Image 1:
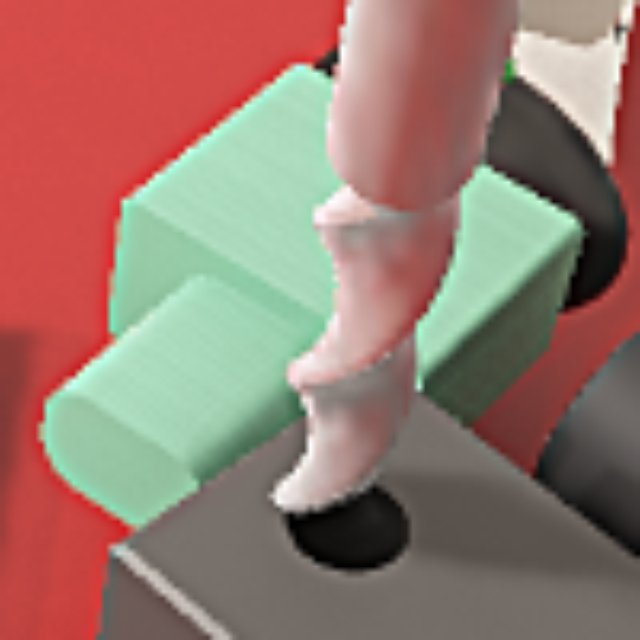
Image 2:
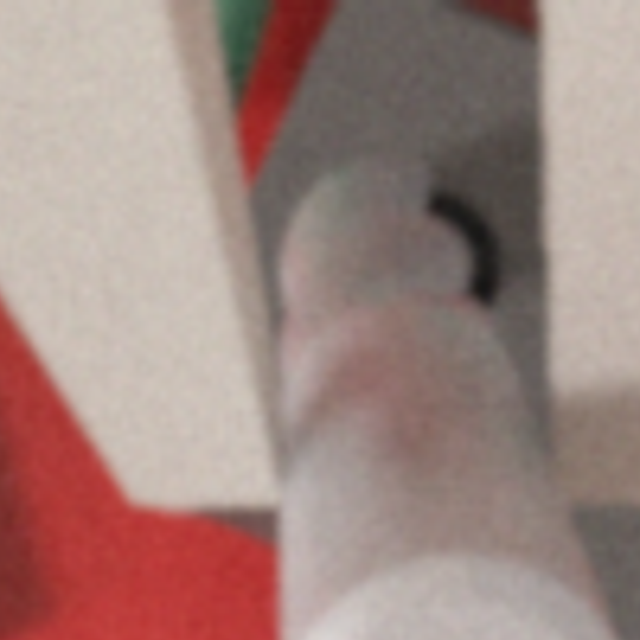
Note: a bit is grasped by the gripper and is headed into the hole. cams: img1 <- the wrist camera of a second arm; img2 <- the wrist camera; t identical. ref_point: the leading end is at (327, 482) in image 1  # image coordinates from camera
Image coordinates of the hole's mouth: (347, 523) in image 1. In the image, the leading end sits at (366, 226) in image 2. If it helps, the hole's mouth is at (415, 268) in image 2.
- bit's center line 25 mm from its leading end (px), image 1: (352, 370)
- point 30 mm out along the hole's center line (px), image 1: (403, 293)
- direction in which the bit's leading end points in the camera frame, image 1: [0.01, 0.37, 0.93]
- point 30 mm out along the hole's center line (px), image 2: (407, 176)
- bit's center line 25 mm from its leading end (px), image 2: (377, 284)
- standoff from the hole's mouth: 1 mm
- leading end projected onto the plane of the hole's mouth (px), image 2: (367, 230)
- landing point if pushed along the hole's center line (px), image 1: (325, 492)
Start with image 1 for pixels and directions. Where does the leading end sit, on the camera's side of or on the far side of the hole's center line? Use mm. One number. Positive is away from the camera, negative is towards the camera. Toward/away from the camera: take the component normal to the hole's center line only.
3
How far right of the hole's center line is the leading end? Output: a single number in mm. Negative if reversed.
-3
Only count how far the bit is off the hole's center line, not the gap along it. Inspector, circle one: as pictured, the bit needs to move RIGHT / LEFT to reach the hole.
Right
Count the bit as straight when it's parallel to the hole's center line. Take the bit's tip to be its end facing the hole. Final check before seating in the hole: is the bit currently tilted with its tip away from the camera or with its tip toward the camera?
It is tilted with its tip 20° away from the camera.
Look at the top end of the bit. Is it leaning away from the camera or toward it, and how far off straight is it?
Toward the camera, 20 degrees
